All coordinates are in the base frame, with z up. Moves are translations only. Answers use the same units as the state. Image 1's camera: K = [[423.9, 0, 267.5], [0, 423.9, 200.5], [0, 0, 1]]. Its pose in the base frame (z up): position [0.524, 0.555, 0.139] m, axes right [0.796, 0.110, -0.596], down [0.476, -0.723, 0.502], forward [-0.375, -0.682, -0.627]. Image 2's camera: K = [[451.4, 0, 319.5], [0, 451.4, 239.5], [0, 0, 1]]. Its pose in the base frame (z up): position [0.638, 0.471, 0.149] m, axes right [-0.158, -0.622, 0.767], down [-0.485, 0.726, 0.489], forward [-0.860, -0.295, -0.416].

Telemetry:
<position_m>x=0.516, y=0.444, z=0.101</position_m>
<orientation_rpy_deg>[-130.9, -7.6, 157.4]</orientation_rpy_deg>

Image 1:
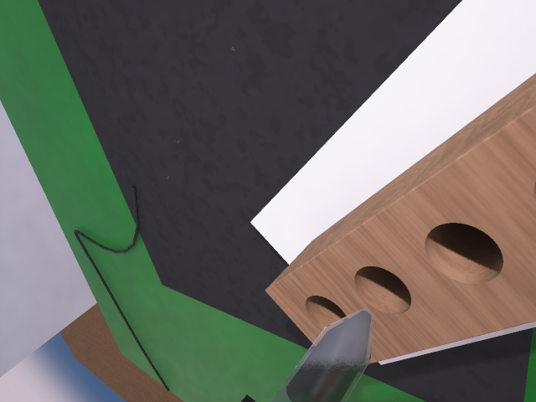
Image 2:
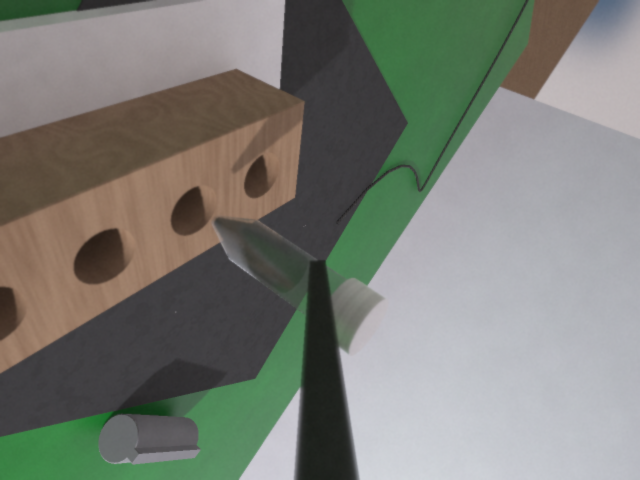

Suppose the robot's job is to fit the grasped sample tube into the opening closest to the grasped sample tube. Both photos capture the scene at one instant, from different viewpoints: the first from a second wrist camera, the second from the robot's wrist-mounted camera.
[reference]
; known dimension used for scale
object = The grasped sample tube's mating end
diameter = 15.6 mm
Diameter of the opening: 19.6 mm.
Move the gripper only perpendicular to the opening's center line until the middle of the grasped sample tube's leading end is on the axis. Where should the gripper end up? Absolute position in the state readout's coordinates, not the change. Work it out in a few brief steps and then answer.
Now at x=0.516, y=0.444, z=0.101
Move by x=0.000, y=0.002, z=0.000
x: 0.516 + 0.000 = 0.516
y: 0.444 + 0.002 = 0.446
z: 0.101 + 0.000 = 0.101
Answer: x=0.516, y=0.446, z=0.101
